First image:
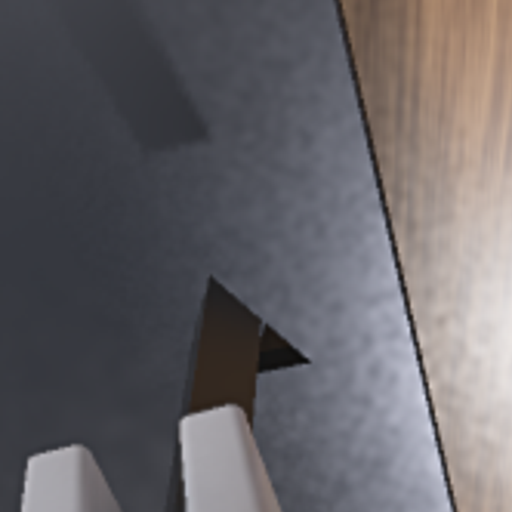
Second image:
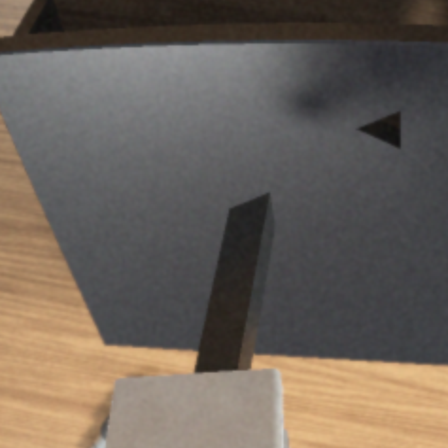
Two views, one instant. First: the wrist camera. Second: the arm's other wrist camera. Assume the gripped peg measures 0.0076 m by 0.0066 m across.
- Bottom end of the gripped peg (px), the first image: (221, 309)
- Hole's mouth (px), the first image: (275, 353)
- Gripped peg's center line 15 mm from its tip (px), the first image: (210, 393)
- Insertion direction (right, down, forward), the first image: [0.06, -0.63, 0.78]
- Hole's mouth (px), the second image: (385, 129)
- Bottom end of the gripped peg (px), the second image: (258, 209)
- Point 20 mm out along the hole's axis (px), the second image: (379, 223)
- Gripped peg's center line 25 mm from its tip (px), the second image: (230, 351)
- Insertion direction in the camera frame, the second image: [0.16, -0.82, 0.55]
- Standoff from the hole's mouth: 18 mm
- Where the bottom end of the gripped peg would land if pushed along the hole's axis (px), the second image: (273, 130)
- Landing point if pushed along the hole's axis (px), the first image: (230, 228)
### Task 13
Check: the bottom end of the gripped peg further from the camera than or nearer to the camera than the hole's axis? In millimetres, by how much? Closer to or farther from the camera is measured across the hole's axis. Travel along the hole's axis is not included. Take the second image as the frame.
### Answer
Further, 3 mm
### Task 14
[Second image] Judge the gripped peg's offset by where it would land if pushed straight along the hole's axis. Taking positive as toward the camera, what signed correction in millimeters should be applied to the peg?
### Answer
+3 mm
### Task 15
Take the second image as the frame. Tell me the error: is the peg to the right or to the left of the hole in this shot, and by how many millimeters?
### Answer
To the left, 18 millimeters
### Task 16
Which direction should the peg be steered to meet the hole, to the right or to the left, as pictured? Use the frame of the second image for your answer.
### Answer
It should be steered to the right.
